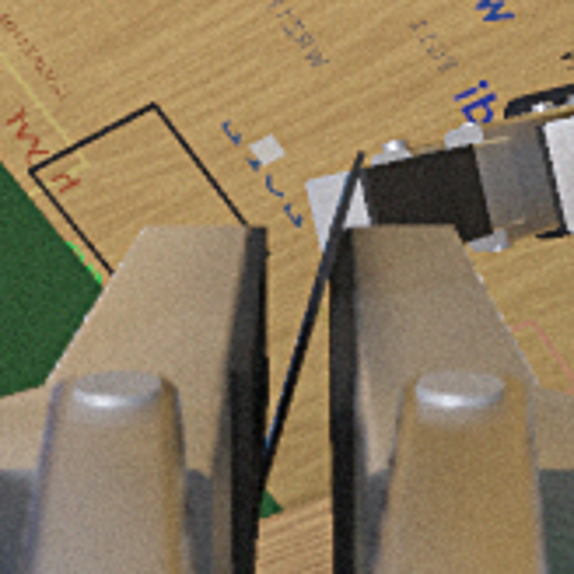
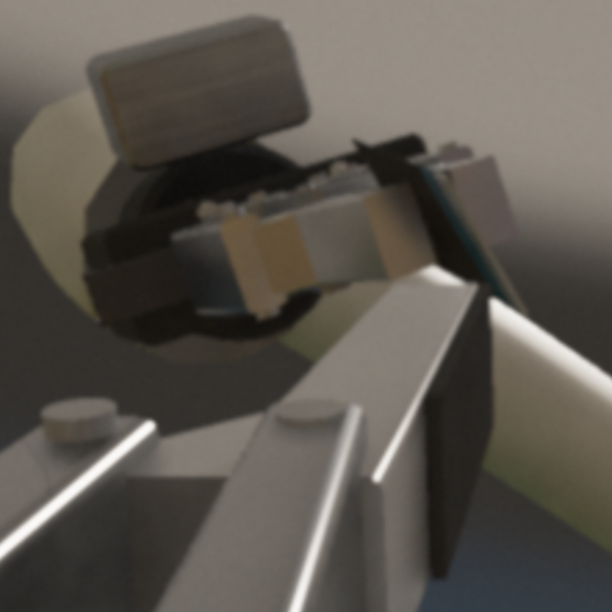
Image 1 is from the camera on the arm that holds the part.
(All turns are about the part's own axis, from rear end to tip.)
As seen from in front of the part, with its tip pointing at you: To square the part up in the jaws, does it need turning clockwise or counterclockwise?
clockwise
